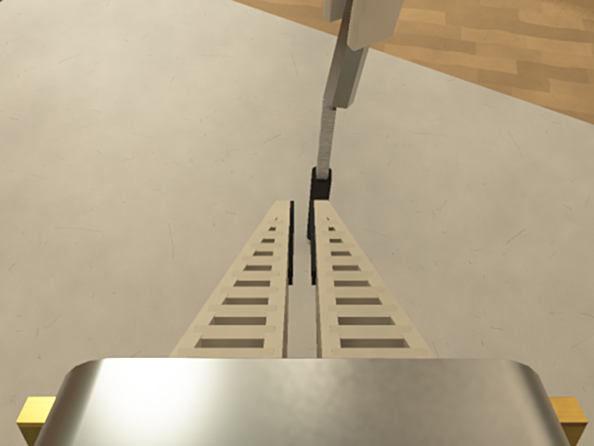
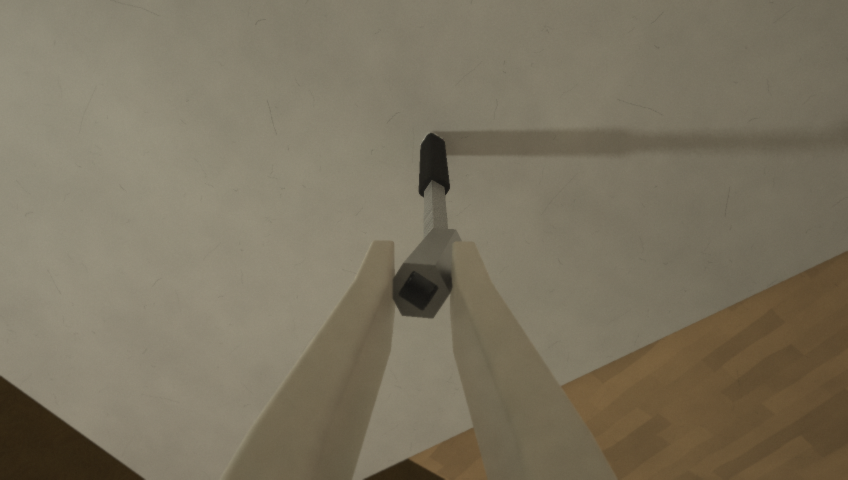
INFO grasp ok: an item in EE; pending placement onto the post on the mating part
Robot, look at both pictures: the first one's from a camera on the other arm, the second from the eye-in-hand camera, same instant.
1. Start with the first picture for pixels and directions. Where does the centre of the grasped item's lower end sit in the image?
[338, 101]

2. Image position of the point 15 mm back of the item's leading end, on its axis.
[346, 70]

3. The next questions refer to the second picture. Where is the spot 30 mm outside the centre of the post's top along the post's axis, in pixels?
[438, 307]

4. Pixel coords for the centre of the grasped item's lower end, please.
[443, 247]

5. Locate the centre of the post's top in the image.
[436, 251]

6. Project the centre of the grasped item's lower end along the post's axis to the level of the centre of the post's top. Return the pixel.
[443, 243]

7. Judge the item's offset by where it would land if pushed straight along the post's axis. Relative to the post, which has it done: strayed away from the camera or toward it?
toward

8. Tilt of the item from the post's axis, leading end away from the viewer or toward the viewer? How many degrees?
16° away

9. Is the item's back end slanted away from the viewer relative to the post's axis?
no

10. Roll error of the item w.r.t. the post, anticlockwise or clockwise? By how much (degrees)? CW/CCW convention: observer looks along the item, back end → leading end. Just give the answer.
2° anticlockwise

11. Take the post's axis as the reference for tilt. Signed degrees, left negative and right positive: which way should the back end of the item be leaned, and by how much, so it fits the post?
+8°

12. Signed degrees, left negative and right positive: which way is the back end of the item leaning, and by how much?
-8°

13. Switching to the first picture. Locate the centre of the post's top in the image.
[329, 105]

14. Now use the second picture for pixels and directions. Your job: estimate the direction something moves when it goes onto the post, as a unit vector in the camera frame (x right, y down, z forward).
[0.01, -0.45, 0.89]

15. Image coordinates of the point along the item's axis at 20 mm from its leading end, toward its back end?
[434, 263]

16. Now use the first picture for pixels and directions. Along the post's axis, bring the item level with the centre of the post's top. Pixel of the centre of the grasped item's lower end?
[337, 105]

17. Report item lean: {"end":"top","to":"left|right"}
{"end":"top","to":"right"}

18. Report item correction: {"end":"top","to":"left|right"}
{"end":"top","to":"left"}
